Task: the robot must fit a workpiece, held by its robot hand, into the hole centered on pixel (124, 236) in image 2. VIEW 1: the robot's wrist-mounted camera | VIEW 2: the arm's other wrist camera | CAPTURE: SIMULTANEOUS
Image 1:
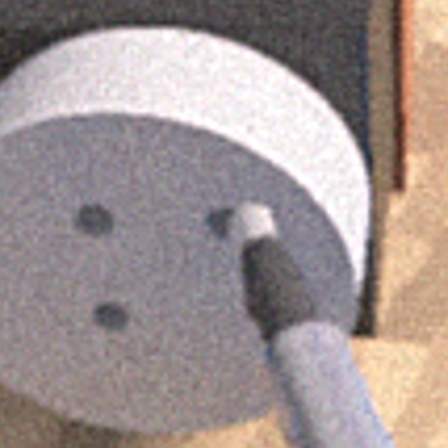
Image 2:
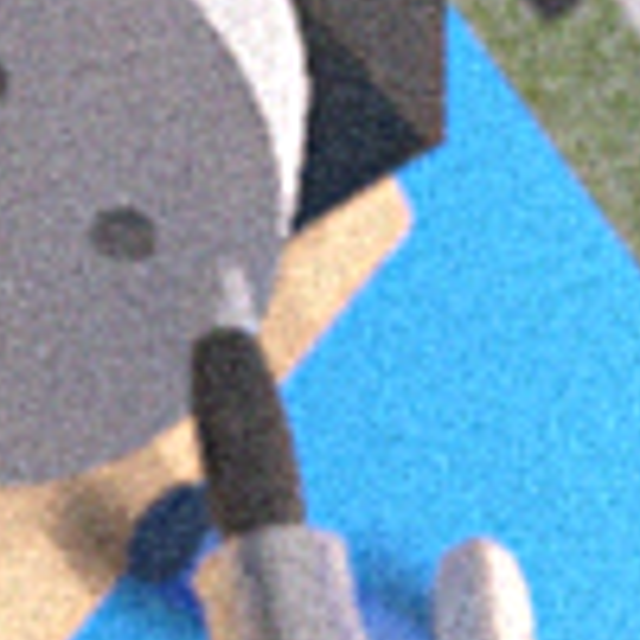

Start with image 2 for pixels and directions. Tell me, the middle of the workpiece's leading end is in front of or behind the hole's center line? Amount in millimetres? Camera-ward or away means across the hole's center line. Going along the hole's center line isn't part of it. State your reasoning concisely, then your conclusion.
Image 2: leading end at [210, 279], hole at [124, 236]
Image 1: leading end at [248, 219], hole at [225, 224]
Let g be the gap along the axis, d the offset away from image 2's camera, and s the offset to the right in image 2
s ≈ 7.1 mm
In image 2 it looks 1.6 mm out along the axis: 0.56 g + 0.83 d - 0.03 s = 1.6
In image 1 it looks 2.6 mm across the axis (right is positive): 0.81 d + 0.58 s = 2.6
Solving: g = 6.0 mm, d = -1.9 mm
Answer: in front, 1.9 mm

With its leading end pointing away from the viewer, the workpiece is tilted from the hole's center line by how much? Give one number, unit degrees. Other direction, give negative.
-14

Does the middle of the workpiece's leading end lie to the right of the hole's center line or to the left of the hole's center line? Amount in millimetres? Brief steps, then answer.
Leading end at [210, 279], hole at [124, 236]
Gap along the axis ≈ 6.1 mm
Pushed straight in, it lands at [218, 236]
Its miss has a component of 91.8 px to the right
Scale that way ≈ 12.89 px/mm
Offset = 91.8 / 12.89 = 7.1 mm
Answer: right, 7.1 mm

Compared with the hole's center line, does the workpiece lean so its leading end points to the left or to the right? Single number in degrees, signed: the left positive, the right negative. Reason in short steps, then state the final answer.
Leading end at [210, 279]
20 mm back along its center line: [256, 501]
If it were straight, that would be at [177, 448]
The difference has a component of 91.9 px to the right
At about 14.71 px/mm, that's 91.9 / 14.71 = 6.2 mm
Its back end leans asin(6.2 / 20) = 18° that way, so its leading end points to the left
Answer: 18
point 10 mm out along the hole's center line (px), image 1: [212, 277]
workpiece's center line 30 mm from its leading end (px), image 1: [316, 389]
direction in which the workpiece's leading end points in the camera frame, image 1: [-0.37, -0.48, 0.80]
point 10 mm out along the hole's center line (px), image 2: [104, 309]
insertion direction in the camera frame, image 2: [0.01, -0.53, 0.85]
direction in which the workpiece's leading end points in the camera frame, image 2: [-0.23, -0.74, 0.63]
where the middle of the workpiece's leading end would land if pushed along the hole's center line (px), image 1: [255, 188]

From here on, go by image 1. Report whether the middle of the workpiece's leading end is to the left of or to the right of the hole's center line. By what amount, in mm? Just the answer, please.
right, 2.7 mm
